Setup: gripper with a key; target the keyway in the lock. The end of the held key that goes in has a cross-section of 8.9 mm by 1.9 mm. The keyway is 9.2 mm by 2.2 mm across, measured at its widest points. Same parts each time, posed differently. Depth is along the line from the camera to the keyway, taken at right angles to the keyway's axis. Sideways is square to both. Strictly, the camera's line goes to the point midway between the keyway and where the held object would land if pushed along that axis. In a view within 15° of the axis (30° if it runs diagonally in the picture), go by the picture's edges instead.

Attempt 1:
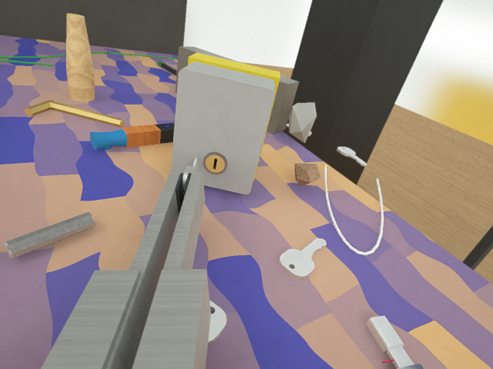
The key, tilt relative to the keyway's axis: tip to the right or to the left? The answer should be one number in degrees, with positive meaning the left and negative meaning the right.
+4.1

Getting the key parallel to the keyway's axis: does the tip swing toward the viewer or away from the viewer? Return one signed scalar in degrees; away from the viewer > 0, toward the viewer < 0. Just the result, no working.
-2.8

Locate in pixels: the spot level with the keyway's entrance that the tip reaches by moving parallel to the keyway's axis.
[197, 159]

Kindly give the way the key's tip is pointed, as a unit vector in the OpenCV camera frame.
[0.01, -0.50, 0.87]

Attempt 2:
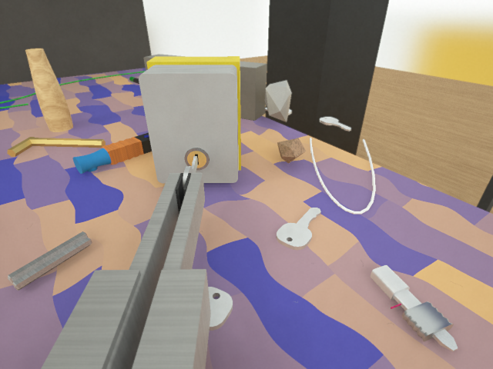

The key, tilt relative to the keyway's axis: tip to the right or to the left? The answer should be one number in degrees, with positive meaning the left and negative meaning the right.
0.0

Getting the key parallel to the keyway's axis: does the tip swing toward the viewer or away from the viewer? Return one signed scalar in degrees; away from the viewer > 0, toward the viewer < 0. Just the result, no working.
0.0

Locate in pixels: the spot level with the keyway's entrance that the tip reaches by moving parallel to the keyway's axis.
[196, 156]

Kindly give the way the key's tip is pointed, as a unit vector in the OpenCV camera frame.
[-0.01, -0.53, 0.85]

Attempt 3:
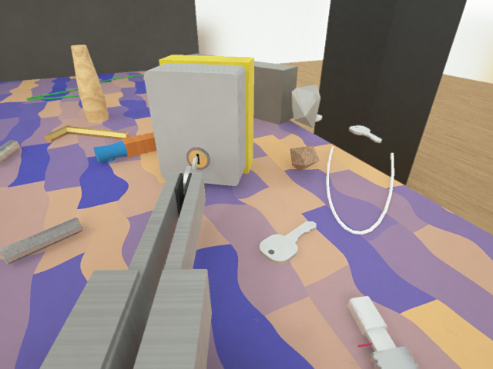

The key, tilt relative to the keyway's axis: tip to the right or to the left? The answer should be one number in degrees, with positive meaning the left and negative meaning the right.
+9.2

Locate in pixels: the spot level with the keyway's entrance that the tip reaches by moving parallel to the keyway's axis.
[197, 156]

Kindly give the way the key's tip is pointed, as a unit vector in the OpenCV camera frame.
[-0.01, -0.53, 0.85]

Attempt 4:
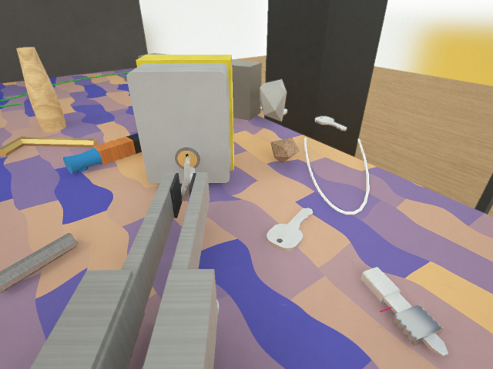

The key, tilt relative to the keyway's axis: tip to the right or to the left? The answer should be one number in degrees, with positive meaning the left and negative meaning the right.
+8.8

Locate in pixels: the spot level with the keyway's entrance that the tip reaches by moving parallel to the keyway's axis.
[187, 157]

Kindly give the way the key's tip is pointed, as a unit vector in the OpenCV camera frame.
[-0.18, -0.52, 0.83]

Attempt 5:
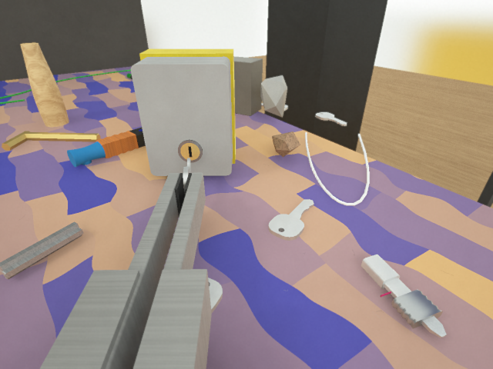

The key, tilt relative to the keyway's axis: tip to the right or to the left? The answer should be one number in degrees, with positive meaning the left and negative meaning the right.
+5.6

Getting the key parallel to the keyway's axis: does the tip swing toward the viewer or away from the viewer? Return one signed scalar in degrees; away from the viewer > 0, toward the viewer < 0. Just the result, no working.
-4.7

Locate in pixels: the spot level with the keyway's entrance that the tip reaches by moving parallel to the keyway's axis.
[190, 156]

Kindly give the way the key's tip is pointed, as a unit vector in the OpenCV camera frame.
[-0.13, -0.49, 0.86]

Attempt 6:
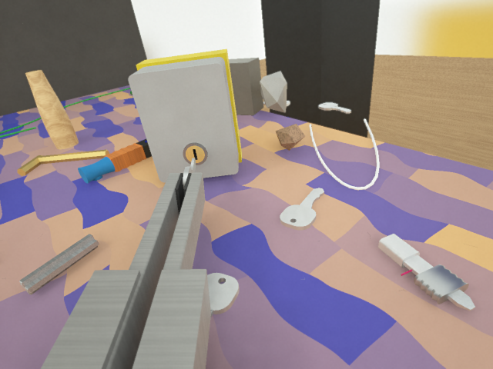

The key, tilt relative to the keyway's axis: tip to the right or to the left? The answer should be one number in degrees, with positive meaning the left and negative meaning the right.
+0.7

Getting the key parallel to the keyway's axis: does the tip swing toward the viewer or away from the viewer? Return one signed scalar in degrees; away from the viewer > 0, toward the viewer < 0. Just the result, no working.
-1.7

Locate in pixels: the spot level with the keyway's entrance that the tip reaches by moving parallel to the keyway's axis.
[195, 156]

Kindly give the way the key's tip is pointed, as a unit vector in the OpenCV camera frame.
[-0.05, -0.49, 0.87]

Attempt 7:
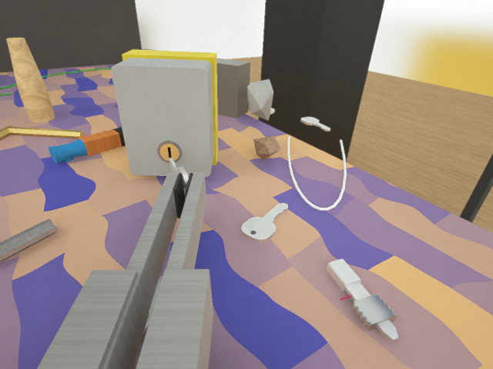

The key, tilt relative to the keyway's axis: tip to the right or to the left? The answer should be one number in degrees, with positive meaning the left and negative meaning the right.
+22.6

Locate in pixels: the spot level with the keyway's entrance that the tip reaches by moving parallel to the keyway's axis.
[174, 152]

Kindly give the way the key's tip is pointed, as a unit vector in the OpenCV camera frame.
[-0.44, -0.48, 0.76]

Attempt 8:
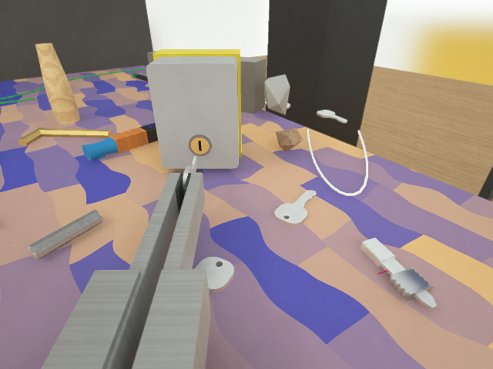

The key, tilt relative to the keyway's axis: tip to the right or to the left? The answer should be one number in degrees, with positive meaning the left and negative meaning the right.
0.0

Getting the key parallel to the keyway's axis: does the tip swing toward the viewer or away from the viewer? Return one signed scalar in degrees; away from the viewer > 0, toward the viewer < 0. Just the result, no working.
0.0

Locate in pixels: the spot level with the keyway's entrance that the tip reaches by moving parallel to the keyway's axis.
[199, 145]

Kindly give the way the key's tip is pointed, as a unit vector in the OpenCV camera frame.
[-0.01, -0.53, 0.85]
